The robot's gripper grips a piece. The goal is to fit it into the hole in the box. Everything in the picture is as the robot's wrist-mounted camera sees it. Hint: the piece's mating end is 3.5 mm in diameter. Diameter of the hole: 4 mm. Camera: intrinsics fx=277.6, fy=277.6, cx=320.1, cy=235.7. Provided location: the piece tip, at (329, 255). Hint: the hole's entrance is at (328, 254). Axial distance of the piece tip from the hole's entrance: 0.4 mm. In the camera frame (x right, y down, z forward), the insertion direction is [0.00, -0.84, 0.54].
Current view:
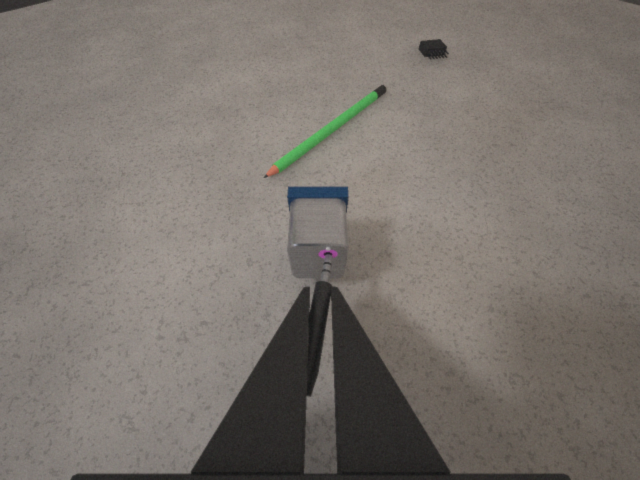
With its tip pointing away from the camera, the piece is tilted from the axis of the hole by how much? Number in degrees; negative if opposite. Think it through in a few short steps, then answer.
Tip at (329, 255)
30 mm back along its center line: (316, 323)
If it were straight, that would be at (330, 326)
The difference has a component of 1.1 px towards the camera
At about 0.72 px/mm, that's 1.1 / 0.72 = 1.5 mm
Its tail end leans asin(1.5 / 30) = 3° that way, so its tip points away from the camera
So: 3

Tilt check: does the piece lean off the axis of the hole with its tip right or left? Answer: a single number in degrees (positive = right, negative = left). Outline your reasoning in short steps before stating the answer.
Tip at (329, 255)
30 mm back along its center line: (316, 323)
If it were straight, that would be at (330, 326)
The difference has a component of 13.4 px left
At about 2.68 px/mm, that's 13.4 / 2.68 = 5.0 mm
Its tail end leans asin(5.0 / 30) = 10° that way, so its tip points right
So: 10

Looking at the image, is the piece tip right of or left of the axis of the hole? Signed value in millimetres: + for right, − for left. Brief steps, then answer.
Tip at (329, 255), hole at (328, 254)
Gap along the axis ≈ 0.4 mm
Pushed straight in, it lands at (329, 254)
Its miss has a component of 1.0 px right
Scale that way ≈ 2.31 px/mm
Offset = 1.0 / 2.31 = 0.4 mm
So: 0.4

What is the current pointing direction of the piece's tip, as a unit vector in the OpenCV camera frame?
[0.17, -0.81, 0.57]

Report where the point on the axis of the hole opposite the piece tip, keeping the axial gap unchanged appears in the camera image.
(328, 254)
